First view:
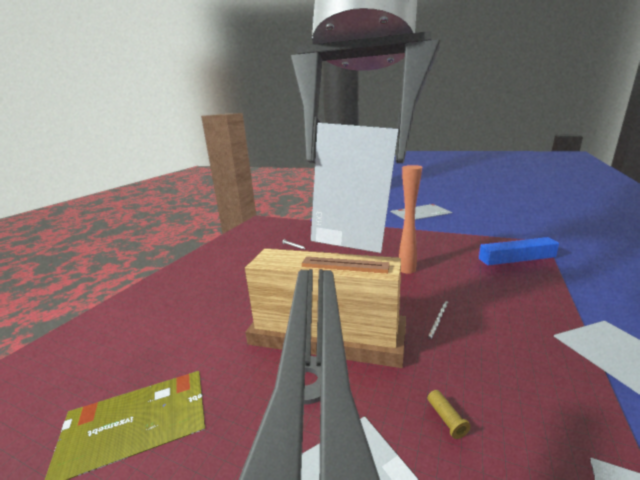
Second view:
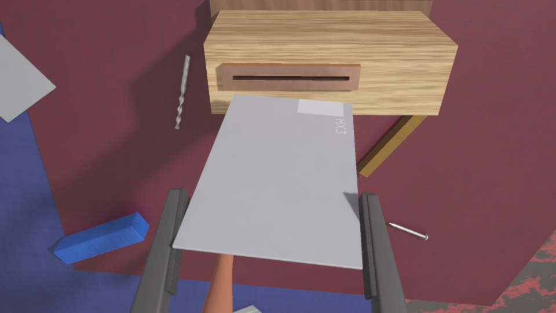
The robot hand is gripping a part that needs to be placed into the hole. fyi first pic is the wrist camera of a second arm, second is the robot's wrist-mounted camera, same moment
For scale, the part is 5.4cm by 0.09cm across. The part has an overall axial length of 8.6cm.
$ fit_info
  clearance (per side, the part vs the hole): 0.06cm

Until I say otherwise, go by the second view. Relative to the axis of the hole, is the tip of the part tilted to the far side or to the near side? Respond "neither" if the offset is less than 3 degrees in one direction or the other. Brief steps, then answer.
If it were straight, the part would be seen about 27° from end-on
It's seen about 31° from end-on
Its tail end leans 31 - 27 = 4° to the far side, so its tip points to the near side
Final answer: near side
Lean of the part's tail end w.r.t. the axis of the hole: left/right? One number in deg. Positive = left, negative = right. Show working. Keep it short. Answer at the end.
Tip at (292, 99)
50 mm back along its center line: (280, 172)
If it were straight, that would be at (295, 165)
The difference has a component of 16.0 px left
At about 2.84 px/mm, that's 16.0 / 2.84 = 5.6 mm
Its tail end leans asin(5.6 / 50) = 6° that way, so its tip points right
Final answer: 6
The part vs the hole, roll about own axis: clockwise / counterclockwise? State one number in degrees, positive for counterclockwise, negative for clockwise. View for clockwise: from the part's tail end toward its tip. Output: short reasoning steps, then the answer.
Across its tip, its midline runs from (237, 94) to (348, 103)
Matched to the hole, that would run from (237, 95) to (348, 102)
So it's rolled about 1° clockwise
Final answer: -1
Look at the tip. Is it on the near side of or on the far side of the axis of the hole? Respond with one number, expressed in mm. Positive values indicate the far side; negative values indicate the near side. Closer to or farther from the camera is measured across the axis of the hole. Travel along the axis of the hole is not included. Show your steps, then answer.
The second view: tip at (292, 99), hole at (290, 78)
The first view: tip at (345, 246), hole at (344, 262)
Let g be the gap along the axis, d the offset away from the second view's camera, and s the offset to the right in the second view
s ≈ 0.3 mm
In the second view it looks 9.4 mm out along the axis: 0.41 g + 0.91 d = 9.4
In the first view it looks 12.1 mm out along the axis: 0.89 g + 0.44 d + 0.07 s = 12.1
Solving: g = 10.9 mm, d = 5.4 mm
Final answer: 5.4
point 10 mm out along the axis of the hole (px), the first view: (344, 250)
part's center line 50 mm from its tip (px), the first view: (351, 180)
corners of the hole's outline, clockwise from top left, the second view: (232, 75), (349, 76), (348, 80), (232, 79)
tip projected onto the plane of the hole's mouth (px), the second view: (291, 88)
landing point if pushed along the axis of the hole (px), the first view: (345, 259)
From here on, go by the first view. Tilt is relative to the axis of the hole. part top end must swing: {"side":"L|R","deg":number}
{"side":"L","deg":7}
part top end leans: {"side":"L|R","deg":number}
{"side":"R","deg":7}
